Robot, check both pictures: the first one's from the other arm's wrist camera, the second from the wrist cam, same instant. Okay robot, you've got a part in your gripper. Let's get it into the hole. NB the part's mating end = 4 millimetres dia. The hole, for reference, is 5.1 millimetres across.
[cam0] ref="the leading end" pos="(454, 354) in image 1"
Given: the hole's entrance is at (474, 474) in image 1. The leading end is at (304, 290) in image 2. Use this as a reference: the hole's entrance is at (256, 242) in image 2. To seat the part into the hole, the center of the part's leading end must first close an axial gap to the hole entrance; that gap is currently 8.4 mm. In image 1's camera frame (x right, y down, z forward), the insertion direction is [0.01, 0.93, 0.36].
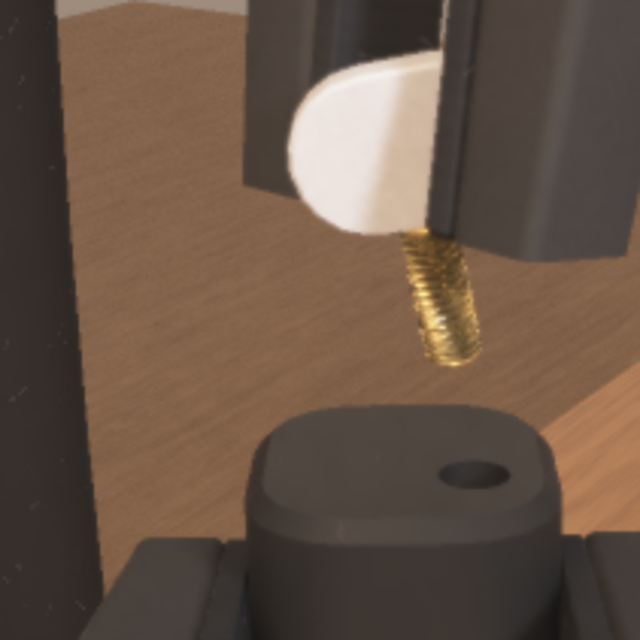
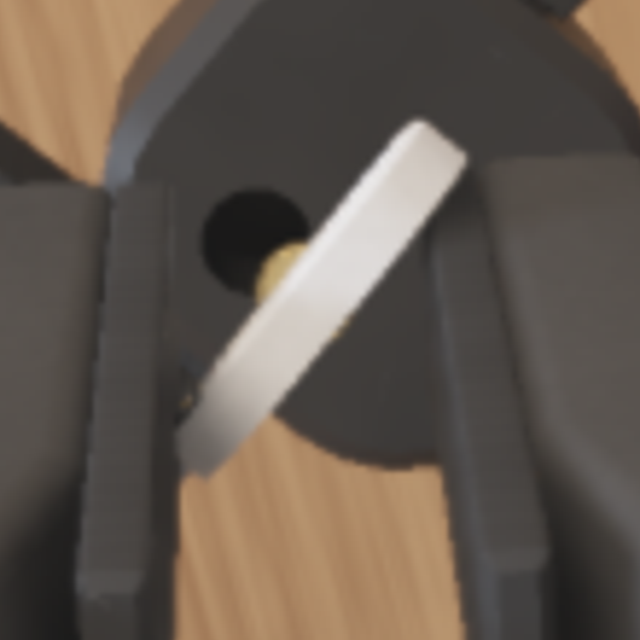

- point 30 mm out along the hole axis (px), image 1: (475, 41)
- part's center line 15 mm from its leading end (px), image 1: (412, 153)
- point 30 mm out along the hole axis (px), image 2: (261, 448)
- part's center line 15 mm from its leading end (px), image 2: (311, 298)
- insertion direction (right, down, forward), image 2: [-0.03, -0.14, 0.99]
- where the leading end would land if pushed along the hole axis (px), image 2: (300, 241)
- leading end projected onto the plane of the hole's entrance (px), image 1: (454, 466)
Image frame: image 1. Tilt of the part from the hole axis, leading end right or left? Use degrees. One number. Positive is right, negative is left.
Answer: 10
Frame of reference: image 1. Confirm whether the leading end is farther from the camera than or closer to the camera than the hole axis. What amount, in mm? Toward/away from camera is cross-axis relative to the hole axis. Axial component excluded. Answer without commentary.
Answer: 1.5 mm farther
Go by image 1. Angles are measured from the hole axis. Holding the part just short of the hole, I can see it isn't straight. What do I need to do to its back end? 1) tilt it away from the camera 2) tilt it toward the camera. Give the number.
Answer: 1
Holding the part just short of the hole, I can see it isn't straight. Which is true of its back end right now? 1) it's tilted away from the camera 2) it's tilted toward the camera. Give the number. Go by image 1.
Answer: 2
